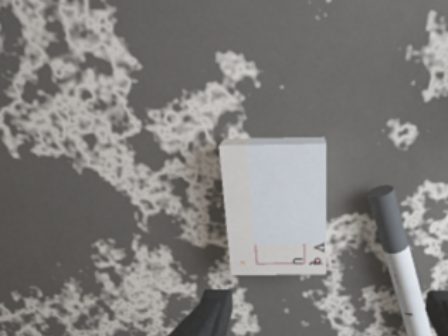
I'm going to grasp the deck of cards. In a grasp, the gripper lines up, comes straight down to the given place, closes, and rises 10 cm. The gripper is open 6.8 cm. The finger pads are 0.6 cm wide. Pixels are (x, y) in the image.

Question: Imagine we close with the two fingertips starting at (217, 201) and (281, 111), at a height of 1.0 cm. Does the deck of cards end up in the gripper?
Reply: No.
